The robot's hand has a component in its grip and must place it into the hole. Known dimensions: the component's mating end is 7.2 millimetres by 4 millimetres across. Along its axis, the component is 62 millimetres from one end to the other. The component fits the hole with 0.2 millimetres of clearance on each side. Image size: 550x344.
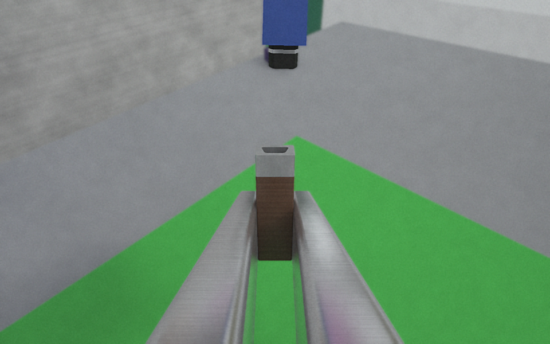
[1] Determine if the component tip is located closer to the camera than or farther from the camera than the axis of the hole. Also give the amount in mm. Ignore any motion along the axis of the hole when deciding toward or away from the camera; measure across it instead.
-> Closer, 0.4 mm

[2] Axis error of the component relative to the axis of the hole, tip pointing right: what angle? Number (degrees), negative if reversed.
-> -1
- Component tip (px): x=283, y=68
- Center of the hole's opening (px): x=275, y=149
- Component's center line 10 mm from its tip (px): x=284, y=21
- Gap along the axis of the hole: 21.4 mm
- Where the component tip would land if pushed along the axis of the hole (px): x=282, y=150
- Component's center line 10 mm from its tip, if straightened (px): x=283, y=21
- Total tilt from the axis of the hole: 1°
